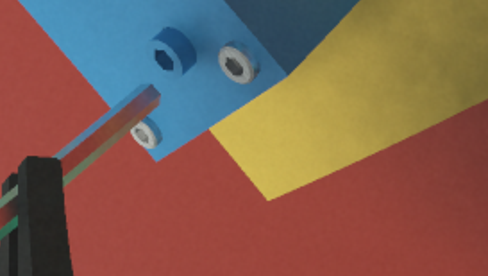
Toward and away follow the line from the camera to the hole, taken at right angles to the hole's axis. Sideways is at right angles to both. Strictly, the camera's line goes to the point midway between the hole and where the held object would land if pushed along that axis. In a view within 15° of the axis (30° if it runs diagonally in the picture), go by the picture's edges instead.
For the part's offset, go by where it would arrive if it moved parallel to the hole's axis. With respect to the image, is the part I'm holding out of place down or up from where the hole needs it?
down

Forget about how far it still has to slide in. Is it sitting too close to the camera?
Yes

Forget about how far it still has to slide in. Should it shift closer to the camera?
No

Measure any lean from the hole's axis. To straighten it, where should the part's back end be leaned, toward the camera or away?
It should be leaned away from the camera.
